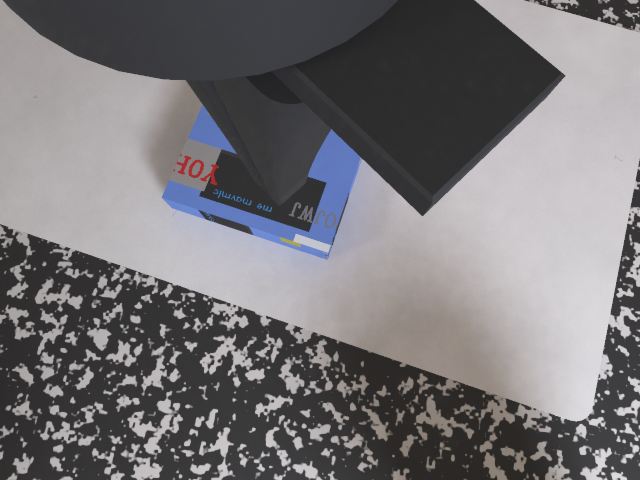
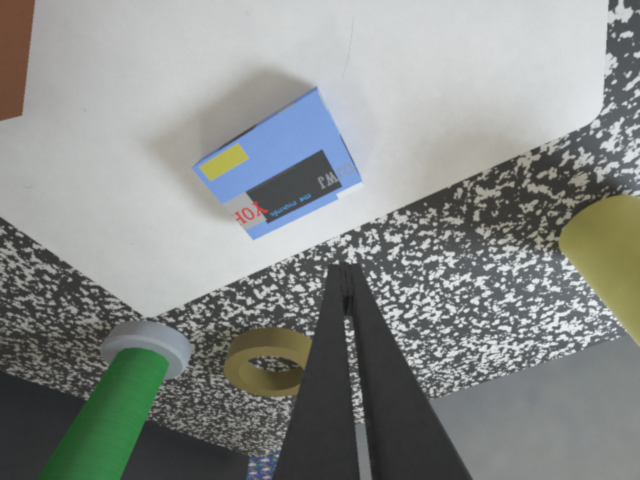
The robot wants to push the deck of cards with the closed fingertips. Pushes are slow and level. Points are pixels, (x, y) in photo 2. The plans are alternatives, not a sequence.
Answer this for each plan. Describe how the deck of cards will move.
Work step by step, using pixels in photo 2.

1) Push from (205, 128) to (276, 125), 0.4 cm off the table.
Center of mass: (281, 172)
Looking along the push, its line passes 2.9 cm left of the center of mass.
Pushing on the left turns it clockwise.
Answer: It slides, and turns clockwise by about 15° (seen from above).

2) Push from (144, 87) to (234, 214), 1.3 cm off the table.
Center of mass: (281, 172)
Looking along the push, its line passes 4.6 cm right of the center of mass.
Pushing on the right turns it counterclockwise.
Answer: It slides, and turns counterclockwise by about 40° (seen from above).
